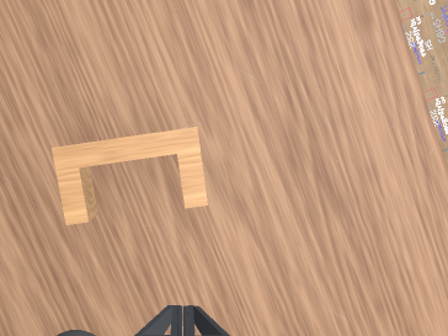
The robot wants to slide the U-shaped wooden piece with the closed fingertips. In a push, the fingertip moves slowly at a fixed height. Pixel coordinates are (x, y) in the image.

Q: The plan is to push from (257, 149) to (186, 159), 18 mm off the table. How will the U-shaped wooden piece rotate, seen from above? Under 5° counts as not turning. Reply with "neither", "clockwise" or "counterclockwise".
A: neither
